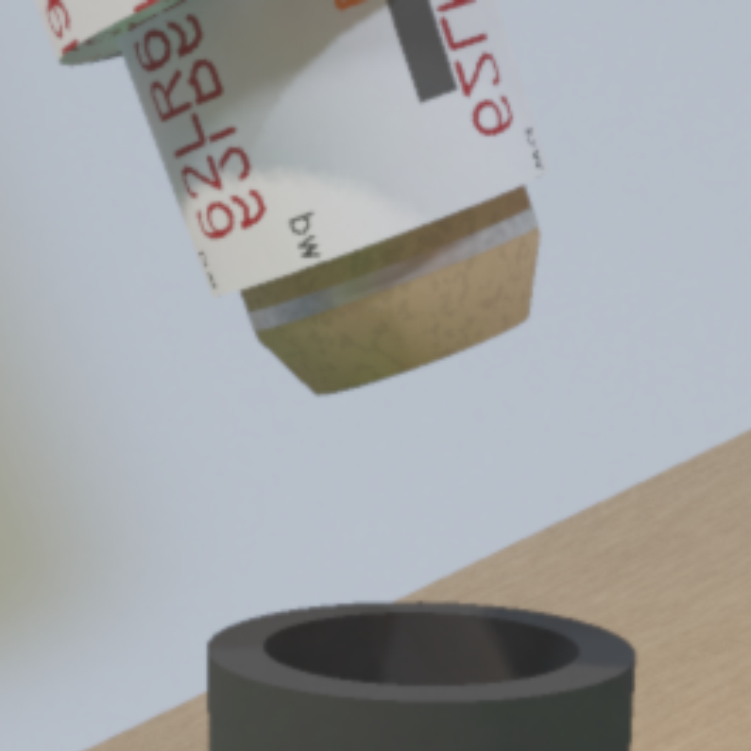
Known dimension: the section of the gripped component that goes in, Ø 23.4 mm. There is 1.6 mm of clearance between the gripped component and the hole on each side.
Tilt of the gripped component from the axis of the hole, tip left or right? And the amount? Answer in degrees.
20° right
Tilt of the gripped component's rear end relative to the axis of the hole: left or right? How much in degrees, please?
20° left
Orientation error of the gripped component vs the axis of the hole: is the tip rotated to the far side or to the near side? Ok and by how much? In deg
1° to the far side
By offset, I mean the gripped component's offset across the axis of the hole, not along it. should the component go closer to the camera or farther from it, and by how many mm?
farther from the camera, 3 mm
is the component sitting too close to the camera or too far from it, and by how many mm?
too close to the camera, 3 mm
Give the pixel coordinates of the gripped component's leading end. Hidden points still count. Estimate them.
(421, 355)
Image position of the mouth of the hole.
(421, 646)
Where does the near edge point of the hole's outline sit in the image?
(420, 685)
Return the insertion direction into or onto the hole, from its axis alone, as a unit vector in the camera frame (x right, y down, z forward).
[-0.02, 0.94, 0.33]
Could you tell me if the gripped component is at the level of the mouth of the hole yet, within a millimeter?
No
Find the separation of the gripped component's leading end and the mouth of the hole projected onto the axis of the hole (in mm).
24
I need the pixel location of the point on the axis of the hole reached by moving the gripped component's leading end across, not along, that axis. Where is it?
(426, 351)
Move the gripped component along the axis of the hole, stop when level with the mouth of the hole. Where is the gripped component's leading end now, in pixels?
(416, 654)
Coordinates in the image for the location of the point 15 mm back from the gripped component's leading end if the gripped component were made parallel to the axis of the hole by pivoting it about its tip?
(424, 152)
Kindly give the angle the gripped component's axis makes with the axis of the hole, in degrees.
20
